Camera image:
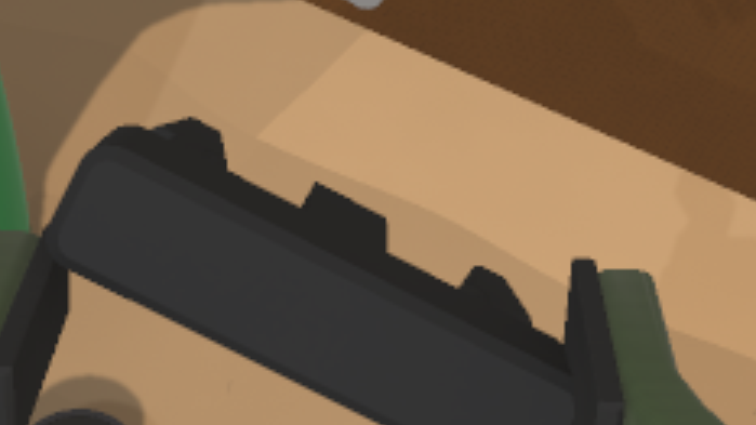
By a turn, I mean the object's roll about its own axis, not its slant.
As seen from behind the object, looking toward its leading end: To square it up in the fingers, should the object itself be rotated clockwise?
No

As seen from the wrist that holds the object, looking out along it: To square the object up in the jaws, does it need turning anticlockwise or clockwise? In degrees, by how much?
Anticlockwise, 24°

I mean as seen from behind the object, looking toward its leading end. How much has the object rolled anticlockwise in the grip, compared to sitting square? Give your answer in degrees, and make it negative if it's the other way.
-24
